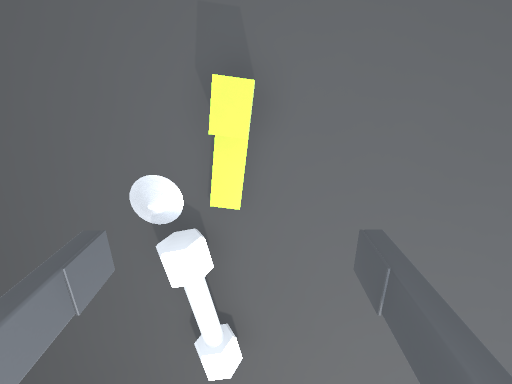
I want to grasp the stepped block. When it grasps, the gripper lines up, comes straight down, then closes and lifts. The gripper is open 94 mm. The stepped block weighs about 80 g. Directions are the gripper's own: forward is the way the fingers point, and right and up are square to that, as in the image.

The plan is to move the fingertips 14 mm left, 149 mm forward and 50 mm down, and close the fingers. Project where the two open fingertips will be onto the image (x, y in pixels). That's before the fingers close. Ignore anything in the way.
(186, 208) and (282, 207)

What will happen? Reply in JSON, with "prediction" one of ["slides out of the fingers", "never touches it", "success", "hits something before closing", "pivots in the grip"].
{"prediction": "never touches it"}

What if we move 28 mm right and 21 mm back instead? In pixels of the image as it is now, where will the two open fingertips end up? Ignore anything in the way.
(164, 288) and (469, 288)

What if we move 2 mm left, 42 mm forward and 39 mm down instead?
(158, 266) and (320, 266)

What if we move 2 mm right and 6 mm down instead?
(118, 264) and (358, 263)

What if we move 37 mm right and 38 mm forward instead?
(219, 208) and (402, 207)

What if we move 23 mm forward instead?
(136, 222) and (339, 221)

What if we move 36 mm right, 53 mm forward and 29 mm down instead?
(223, 241) and (379, 240)

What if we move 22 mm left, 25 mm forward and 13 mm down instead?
(98, 244) and (290, 243)
